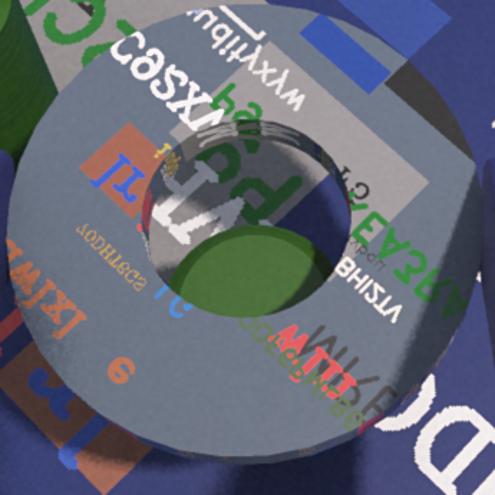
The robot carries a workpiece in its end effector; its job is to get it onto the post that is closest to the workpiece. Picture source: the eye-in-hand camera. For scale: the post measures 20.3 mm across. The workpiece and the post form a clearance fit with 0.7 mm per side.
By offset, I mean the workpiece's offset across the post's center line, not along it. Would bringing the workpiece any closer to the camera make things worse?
No
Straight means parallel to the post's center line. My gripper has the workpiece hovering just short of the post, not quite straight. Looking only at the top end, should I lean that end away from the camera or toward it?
Away from the camera.
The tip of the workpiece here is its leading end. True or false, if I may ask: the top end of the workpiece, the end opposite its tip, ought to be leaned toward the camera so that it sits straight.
False
